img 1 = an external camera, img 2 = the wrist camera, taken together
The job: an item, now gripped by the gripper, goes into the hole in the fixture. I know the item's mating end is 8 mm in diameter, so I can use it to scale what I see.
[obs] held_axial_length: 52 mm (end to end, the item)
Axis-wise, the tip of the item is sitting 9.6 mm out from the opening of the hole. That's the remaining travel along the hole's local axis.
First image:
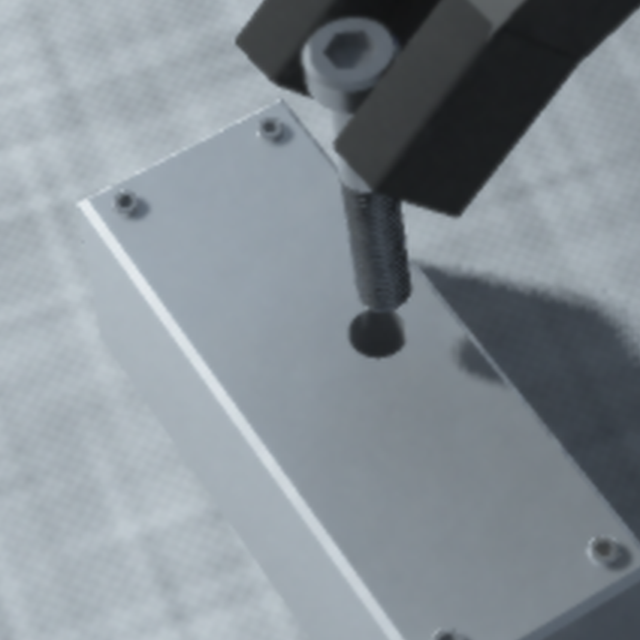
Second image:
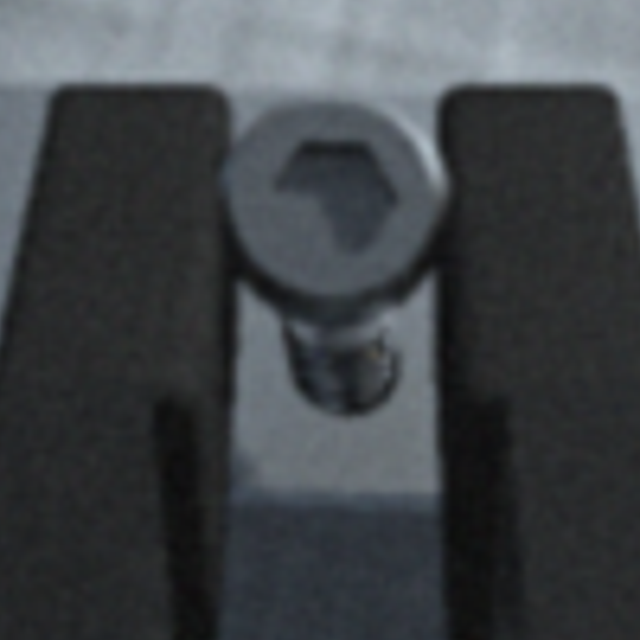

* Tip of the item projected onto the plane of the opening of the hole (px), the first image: [385, 329]
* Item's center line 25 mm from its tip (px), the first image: [369, 182]
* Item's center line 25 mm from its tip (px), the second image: [336, 300]
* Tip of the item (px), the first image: [384, 291]
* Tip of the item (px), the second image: [340, 365]
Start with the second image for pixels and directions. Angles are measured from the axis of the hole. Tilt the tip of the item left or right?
Right
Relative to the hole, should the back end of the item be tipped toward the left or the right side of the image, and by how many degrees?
Toward the left side, 3.6 degrees
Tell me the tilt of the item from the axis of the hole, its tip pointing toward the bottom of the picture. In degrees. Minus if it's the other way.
+2.0
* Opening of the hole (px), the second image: [348, 366]
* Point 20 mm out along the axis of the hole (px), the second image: [330, 329]
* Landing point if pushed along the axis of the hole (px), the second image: [348, 381]
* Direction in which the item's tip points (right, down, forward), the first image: [0.11, 0.66, 0.74]
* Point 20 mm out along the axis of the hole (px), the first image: [375, 253]
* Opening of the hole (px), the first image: [378, 333]
